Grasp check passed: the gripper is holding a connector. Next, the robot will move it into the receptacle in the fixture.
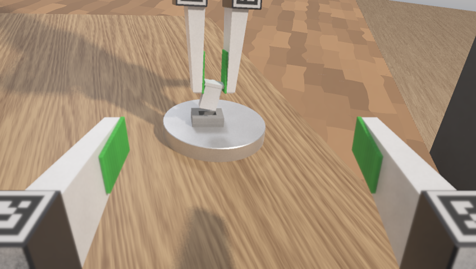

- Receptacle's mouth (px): (207, 113)
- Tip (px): (206, 107)
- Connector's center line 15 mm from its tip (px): (213, 86)
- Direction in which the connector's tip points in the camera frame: [-0.29, 0.84, 0.46]
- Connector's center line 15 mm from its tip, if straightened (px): (208, 85)
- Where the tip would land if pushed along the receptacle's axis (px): (206, 117)
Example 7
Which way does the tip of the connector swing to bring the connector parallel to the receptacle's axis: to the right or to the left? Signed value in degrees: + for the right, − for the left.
+11.4
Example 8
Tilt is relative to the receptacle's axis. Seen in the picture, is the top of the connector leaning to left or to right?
right
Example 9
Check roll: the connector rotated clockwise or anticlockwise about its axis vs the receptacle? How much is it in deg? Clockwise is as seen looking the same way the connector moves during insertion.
Can't tell exactly from this view: probably between 8.0 deg clockwise and 20.0 deg anticlockwise. I'd look again from closer, or from another side.
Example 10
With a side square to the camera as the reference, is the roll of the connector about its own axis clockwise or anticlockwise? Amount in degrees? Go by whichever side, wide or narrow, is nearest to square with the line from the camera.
Unclear from this view: somewhere between 11.0 deg anticlockwise and 39.0 deg anticlockwise. I'd look again from closer, or from another side.
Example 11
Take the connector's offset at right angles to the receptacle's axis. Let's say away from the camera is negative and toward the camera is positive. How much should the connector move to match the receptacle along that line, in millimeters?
-6 mm
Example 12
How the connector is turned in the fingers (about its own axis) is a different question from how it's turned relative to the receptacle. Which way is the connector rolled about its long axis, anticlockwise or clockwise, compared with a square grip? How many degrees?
Can't tell exactly from this view: probably between 15.0 deg clockwise and 13.0 deg anticlockwise. I'd look again from closer, or from another side.
